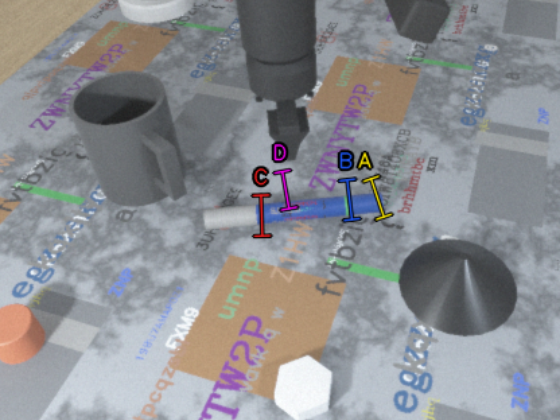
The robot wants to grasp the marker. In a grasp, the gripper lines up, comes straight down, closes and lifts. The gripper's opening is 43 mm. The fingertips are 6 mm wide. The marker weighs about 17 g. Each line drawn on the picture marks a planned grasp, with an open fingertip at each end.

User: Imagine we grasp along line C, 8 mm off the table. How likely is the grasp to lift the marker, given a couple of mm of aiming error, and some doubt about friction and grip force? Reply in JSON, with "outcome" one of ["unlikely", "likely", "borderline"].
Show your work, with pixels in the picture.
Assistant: Open fingertips: (261, 195) and (262, 235)
Way in: clear.
The fingers overlap it by 8 mm from their tips.
Width at the pads: 15 mm
Once gripped, the pads press on it about 5° from head-on.
Weight: about 17 g
Center of mass: (294, 210), 26 mm horizontally from the middle of where it's gripped
The pads can hold that.
Answer: {"outcome": "likely"}
